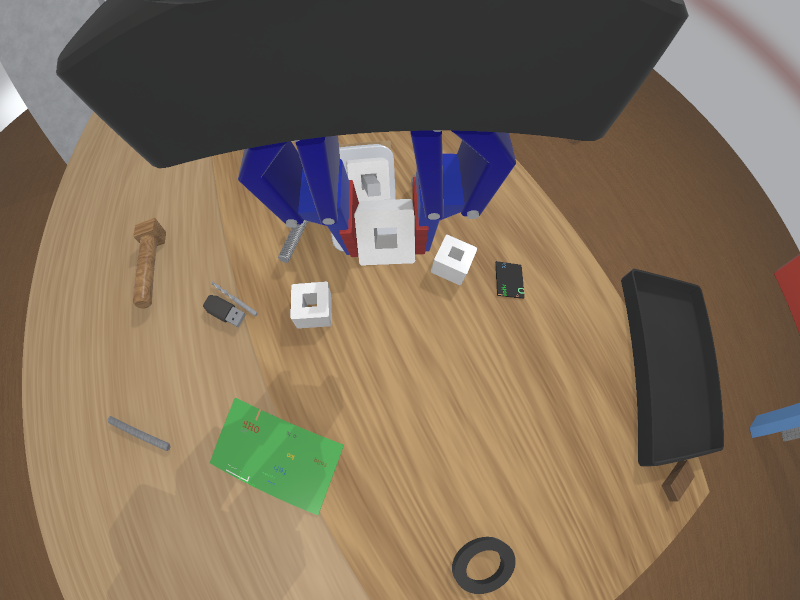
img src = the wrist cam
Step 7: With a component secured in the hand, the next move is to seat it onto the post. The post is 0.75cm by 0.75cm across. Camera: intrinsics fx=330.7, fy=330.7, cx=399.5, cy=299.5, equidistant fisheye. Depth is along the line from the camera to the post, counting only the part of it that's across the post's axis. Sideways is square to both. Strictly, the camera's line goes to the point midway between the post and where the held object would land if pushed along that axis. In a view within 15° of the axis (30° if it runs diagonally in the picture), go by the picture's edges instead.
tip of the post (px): [374, 189]
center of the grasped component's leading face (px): [386, 224]
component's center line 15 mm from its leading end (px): [386, 234]
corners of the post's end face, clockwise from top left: [367, 184], [380, 183], [380, 195], [368, 196]
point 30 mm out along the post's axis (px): [381, 201]
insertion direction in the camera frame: [-0.19, -0.50, 0.84]
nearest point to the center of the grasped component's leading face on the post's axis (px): [380, 200]
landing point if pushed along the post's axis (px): [380, 211]
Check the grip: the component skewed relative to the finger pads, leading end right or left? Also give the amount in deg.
0 deg
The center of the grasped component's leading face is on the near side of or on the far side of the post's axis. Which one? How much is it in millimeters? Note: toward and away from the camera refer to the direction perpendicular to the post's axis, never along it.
far side, 13.4 mm
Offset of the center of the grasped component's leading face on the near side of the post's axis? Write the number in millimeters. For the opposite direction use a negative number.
-13.4
